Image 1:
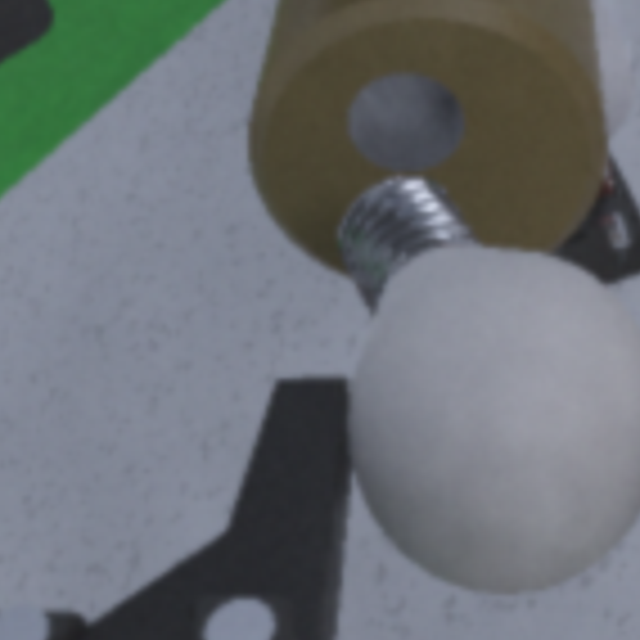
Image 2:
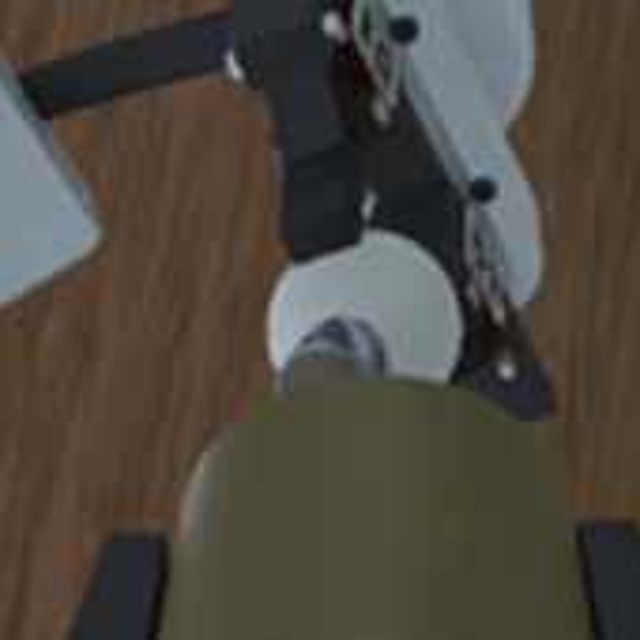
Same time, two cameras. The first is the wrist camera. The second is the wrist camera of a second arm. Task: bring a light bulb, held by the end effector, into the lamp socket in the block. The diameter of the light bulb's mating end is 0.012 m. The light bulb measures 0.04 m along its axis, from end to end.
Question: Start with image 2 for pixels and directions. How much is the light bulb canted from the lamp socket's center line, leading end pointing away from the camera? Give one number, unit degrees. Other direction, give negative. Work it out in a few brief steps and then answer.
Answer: Leading end at (322, 393)
30 mm back along its center line: (368, 322)
If it were straight, that would be at (333, 247)
The difference has a component of 62.3 px farther from the camera
At about 5.98 px/mm, that's 62.3 / 5.98 = 10.4 mm
Its back end leans asin(10.4 / 30) = 20° that way, so its leading end points closer to the camera
=> -20

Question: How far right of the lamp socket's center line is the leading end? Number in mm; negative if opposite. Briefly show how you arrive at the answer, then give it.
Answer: Leading end at (322, 393), lamp socket at (327, 514)
Gap along the axis ≈ 19.4 mm
Pushed straight in, it lands at (313, 518)
Its miss has a component of 13.5 px left
Scale that way ≈ 9.6 px/mm
Offset = 13.5 / 9.6 = 1.4 mm
=> -1.4

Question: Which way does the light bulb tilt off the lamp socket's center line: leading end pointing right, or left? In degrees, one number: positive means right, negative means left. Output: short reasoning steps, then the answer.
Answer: Leading end at (322, 393)
30 mm back along its center line: (368, 322)
If it were straight, that would be at (333, 247)
The difference has a component of 40.1 px right
At about 7.22 px/mm, that's 40.1 / 7.22 = 5.6 mm
Its back end leans asin(5.6 / 30) = 11° that way, so its leading end points left
=> -11
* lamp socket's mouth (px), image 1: (406, 123)
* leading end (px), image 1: (394, 225)
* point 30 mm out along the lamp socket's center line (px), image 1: (390, 312)
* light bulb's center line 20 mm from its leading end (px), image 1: (473, 358)
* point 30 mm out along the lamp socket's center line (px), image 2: (338, 333)
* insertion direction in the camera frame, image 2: [0.01, 0.41, -0.91]
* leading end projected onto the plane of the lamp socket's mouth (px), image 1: (404, 111)
